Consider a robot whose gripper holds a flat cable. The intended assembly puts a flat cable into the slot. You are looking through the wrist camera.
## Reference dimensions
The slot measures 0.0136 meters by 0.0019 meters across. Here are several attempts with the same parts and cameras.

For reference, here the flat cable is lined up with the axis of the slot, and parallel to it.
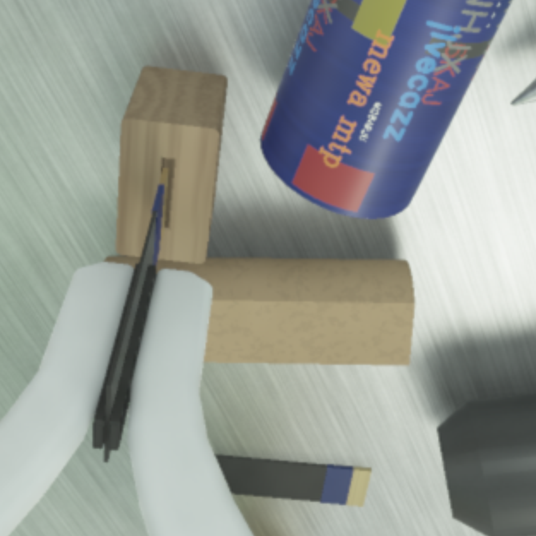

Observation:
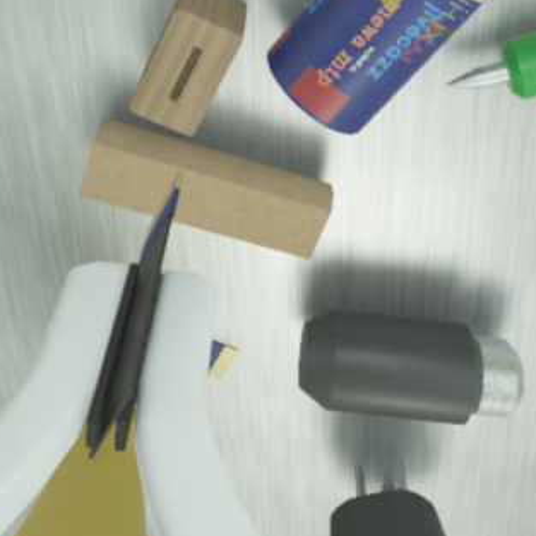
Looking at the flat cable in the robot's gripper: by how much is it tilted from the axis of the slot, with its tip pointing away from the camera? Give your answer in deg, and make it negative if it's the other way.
0.0
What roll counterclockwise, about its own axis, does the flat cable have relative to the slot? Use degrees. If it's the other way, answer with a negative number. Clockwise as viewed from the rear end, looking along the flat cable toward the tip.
-0.4
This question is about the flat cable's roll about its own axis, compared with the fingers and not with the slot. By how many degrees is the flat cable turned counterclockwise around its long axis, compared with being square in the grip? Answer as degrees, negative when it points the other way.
-19.4
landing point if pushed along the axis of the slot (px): (197, 73)

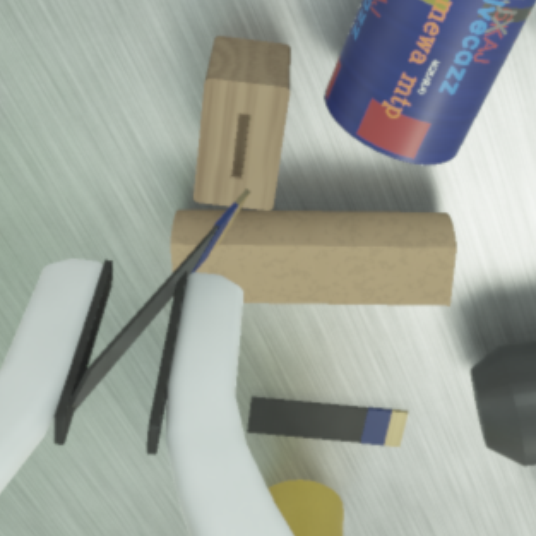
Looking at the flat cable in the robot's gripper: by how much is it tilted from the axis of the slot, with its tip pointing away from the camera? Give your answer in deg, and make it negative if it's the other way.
+2.5
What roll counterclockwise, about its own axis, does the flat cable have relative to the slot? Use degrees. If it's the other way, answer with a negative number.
-19.3
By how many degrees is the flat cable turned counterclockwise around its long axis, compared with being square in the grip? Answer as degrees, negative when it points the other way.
-19.8
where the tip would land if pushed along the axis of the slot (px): (240, 145)
